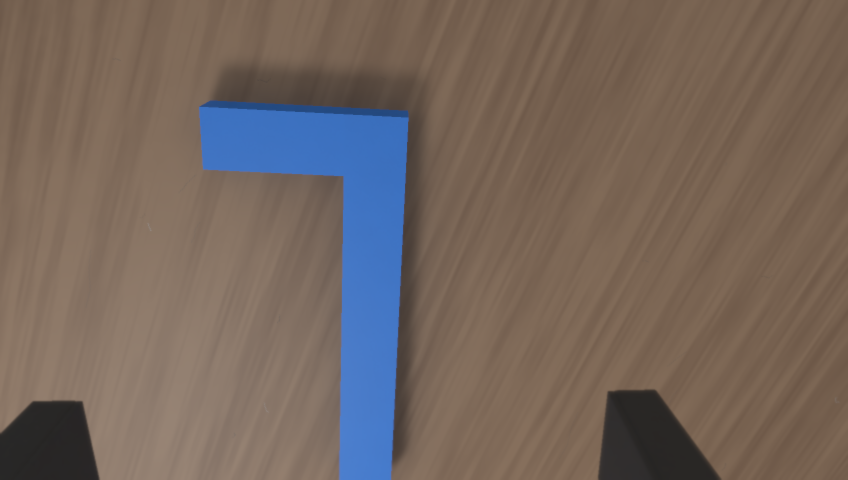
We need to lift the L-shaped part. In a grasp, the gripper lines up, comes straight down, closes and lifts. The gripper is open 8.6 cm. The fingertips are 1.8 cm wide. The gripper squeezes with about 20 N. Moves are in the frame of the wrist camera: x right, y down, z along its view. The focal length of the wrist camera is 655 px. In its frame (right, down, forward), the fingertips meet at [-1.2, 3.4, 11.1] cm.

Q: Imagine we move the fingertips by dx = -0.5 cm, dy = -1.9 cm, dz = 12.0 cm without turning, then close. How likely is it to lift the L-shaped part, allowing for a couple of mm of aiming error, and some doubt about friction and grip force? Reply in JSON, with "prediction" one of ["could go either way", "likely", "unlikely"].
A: {"prediction": "could go either way"}
